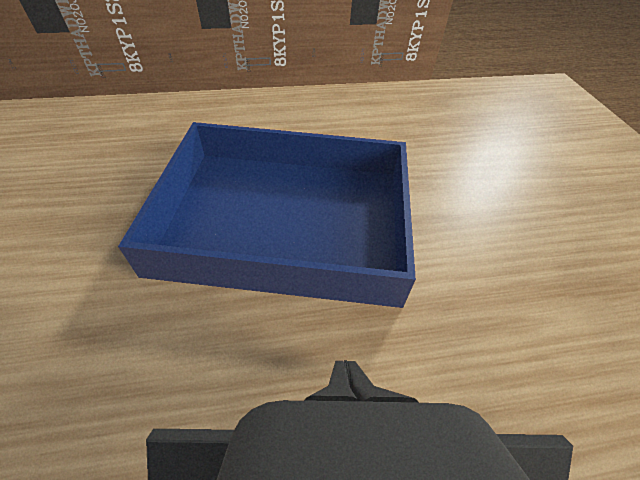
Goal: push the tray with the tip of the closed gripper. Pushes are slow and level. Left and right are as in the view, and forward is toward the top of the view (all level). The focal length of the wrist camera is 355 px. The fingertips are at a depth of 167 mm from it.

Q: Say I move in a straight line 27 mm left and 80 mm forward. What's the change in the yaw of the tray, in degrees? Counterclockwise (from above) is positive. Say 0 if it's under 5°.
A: 0

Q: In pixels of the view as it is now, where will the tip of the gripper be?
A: [294, 240]

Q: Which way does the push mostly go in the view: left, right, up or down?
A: up
